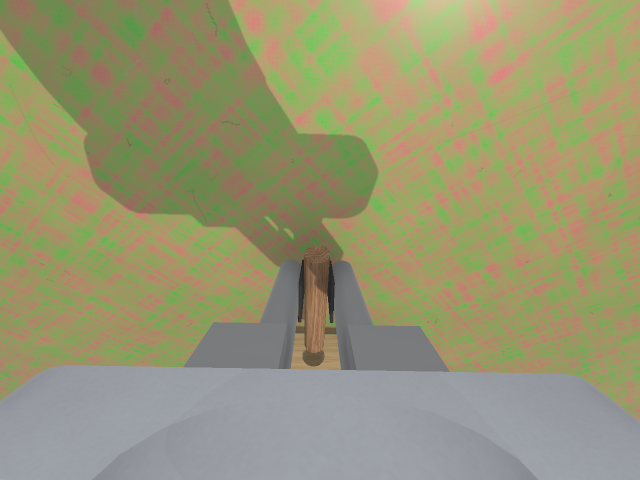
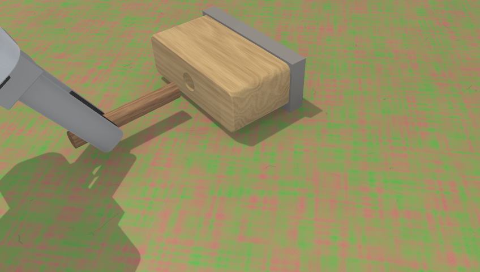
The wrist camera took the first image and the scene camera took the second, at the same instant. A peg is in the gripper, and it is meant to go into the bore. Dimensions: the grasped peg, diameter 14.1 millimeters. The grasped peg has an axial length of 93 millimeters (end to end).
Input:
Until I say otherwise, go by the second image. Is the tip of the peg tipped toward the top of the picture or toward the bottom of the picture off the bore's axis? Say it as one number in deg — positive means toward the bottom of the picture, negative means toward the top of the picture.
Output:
-1
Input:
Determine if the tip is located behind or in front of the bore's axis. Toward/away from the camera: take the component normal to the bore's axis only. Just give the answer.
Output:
behind
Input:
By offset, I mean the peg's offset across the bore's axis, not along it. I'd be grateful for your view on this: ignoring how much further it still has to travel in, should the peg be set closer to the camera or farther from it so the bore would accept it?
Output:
closer
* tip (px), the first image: [314, 343]
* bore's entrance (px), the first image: [313, 355]
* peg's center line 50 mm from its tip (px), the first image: [315, 302]
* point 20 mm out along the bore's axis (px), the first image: [314, 341]
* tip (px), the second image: [175, 89]
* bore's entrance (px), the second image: [188, 81]
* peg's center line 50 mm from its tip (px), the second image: [122, 115]
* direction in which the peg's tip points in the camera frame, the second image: [0.76, -0.44, 0.47]
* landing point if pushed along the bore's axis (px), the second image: [189, 84]
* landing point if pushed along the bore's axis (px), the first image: [313, 352]
